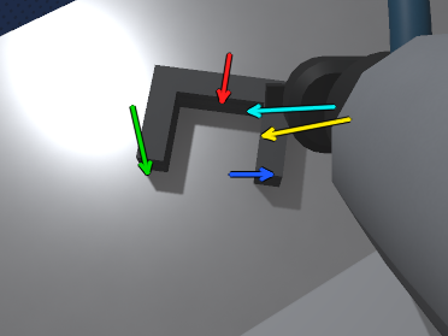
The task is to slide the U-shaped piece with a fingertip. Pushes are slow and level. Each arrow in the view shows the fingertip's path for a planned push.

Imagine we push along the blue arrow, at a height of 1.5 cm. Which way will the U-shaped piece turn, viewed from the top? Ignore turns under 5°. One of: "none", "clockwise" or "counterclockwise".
counterclockwise

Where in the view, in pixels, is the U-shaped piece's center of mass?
(218, 116)

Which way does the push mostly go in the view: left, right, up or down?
right
